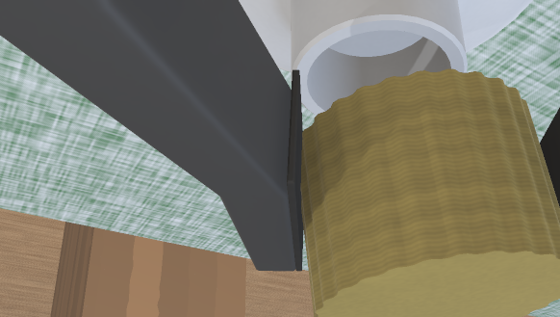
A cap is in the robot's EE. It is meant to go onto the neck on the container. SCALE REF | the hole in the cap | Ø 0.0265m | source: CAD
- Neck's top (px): (378, 81)
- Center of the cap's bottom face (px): (410, 145)
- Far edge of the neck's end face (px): (384, 128)
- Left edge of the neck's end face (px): (296, 91)
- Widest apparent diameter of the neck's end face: 170 px
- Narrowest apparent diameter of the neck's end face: 107 px
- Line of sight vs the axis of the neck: 52°
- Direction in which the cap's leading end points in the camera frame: [-0.11, -0.90, 0.42]
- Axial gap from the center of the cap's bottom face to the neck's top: 0.0105 m
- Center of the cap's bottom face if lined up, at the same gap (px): (383, 143)
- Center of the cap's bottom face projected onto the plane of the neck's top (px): (404, 83)
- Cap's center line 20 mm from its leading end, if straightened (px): (424, 285)
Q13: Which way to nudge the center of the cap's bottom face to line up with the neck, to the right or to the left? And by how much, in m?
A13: Left, 0.0036 m
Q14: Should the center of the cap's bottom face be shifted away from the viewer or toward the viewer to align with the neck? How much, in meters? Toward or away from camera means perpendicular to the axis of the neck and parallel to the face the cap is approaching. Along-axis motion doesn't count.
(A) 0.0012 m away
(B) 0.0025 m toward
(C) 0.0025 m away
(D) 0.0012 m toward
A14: D
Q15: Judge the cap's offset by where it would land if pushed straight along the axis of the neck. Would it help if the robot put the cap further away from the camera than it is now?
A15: No
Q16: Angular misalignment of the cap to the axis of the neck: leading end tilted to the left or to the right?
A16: Left
